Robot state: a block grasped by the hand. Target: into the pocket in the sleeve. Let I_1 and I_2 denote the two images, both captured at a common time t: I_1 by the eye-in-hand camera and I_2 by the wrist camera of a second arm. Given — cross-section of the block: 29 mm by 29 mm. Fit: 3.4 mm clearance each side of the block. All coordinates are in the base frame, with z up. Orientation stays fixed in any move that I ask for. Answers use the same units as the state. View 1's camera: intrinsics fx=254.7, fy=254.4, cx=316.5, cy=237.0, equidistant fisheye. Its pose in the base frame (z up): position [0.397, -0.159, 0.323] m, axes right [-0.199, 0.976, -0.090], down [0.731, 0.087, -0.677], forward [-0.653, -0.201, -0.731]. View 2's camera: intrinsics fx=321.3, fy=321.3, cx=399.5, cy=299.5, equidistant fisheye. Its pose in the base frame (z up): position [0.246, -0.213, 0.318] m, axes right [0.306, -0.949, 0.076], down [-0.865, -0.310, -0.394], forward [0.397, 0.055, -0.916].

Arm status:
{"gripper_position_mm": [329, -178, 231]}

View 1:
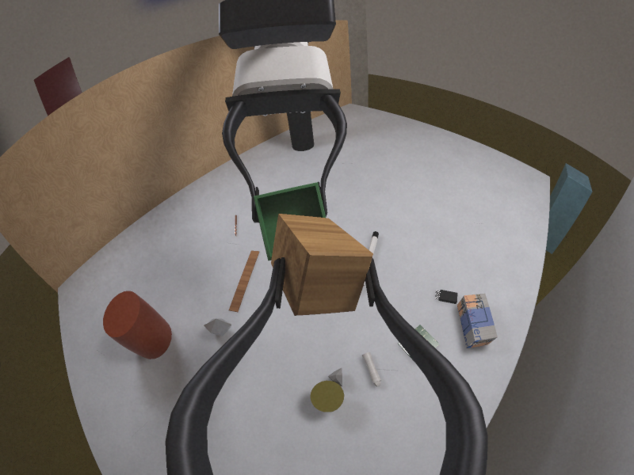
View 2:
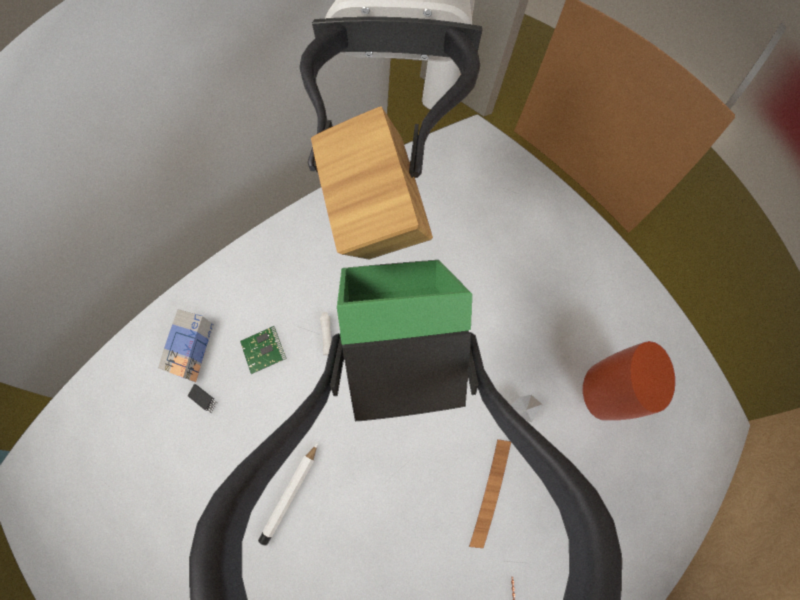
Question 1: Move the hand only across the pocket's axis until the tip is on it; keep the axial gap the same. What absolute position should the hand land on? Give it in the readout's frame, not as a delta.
[322, -182, 239]
